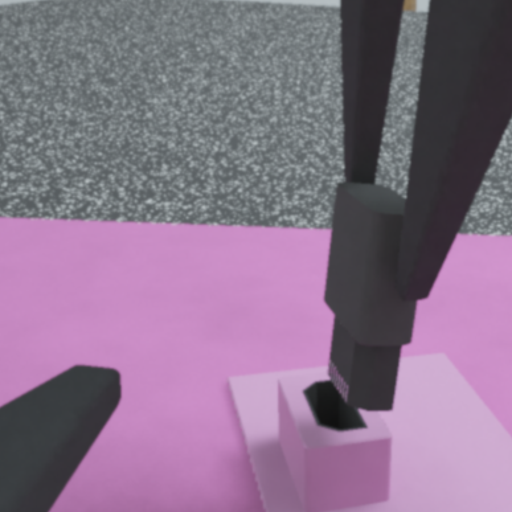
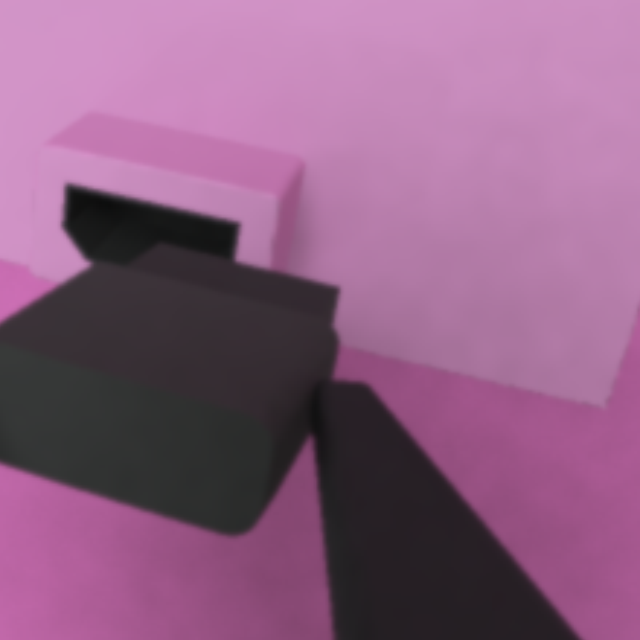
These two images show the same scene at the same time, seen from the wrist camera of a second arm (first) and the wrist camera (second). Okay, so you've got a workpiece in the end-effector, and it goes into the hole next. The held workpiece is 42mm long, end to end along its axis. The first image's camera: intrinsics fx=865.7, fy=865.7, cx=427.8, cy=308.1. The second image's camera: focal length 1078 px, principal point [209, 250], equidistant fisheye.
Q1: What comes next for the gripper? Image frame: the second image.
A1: Swing the workpiece's rear end 2.8° right and 7.4° down in the image, pivoting on its tip. Shift the workpiece 16.3 mm left and 0.9 mm up in the image. Then slide it straight in.
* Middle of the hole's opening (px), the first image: [331, 404]
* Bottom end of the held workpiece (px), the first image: [356, 389]
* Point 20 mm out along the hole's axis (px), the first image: [332, 327]
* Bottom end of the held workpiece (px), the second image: [243, 298]
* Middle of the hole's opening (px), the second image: [146, 239]
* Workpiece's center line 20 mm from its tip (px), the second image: [188, 353]
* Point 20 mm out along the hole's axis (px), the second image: [92, 300]
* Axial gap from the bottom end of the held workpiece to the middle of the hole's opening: 12.7 mm
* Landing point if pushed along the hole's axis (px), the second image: [266, 258]
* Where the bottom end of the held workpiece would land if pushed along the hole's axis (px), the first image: [355, 440]
